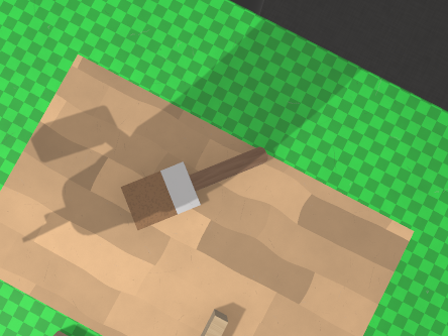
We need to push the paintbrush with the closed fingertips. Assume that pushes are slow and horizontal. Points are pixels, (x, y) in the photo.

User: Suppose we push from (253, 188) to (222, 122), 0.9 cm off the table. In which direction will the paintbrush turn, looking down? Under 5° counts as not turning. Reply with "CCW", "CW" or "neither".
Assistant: CCW
